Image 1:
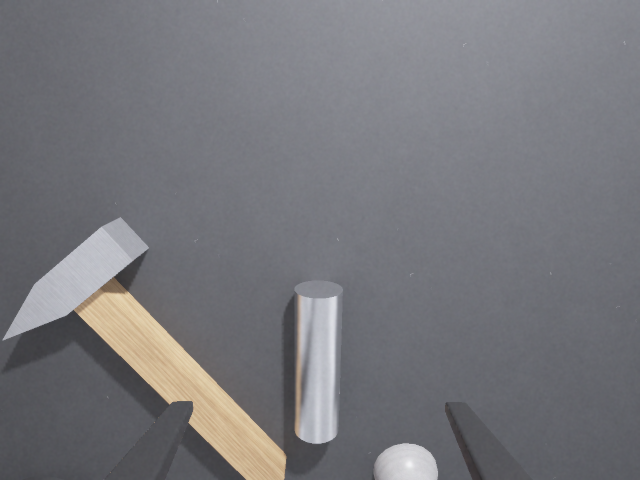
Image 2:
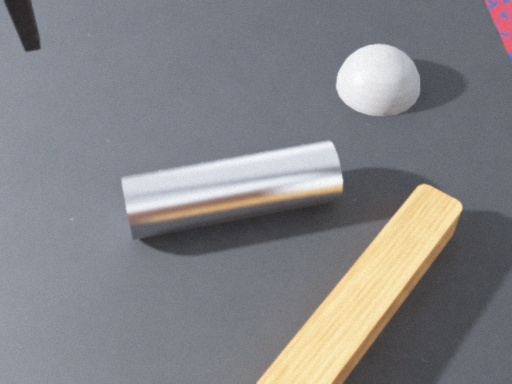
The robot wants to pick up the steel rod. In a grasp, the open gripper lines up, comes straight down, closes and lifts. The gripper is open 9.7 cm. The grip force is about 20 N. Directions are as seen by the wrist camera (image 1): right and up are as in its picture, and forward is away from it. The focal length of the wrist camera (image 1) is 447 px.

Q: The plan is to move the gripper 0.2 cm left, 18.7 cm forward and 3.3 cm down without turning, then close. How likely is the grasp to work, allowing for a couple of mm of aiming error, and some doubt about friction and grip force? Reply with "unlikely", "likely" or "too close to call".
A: likely

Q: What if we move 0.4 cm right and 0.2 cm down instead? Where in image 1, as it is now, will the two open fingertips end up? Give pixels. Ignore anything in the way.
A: [202, 411] and [454, 412]

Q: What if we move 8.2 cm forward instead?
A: [234, 352] and [404, 353]

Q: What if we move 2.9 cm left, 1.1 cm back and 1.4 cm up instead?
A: [102, 379] and [371, 380]

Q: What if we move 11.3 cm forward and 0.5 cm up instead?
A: [243, 332] and [395, 333]

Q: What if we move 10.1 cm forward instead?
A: [240, 344] and [398, 345]
